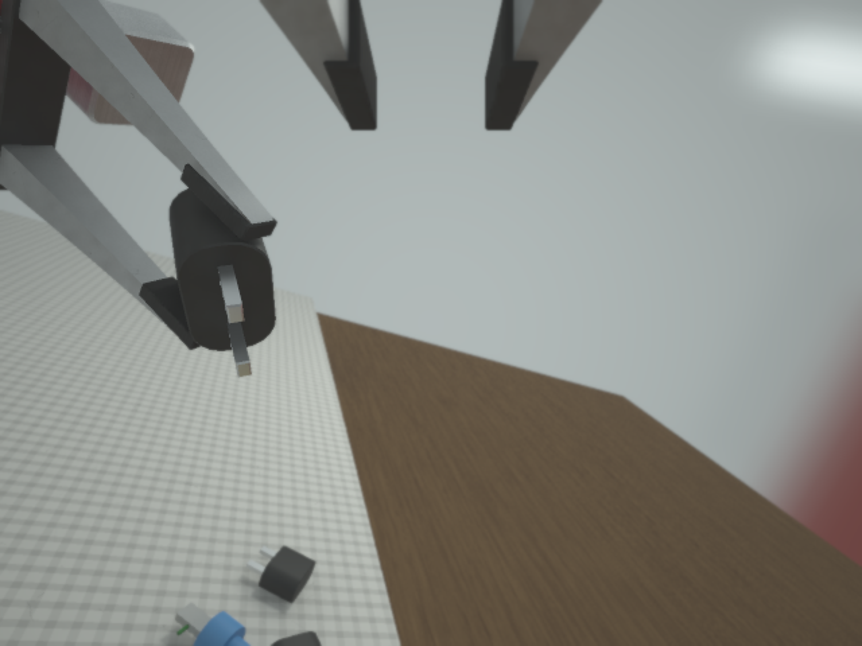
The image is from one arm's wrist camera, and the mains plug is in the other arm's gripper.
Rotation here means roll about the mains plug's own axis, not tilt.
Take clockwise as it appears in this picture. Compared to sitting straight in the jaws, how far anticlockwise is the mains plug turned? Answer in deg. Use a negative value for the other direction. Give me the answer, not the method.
24
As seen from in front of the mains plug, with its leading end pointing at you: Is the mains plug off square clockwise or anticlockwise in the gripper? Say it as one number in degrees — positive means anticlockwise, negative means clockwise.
24
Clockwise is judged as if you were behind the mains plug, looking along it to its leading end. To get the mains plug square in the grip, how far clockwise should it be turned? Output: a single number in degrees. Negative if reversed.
-24
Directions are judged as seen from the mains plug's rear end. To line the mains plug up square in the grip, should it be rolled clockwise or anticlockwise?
Anticlockwise
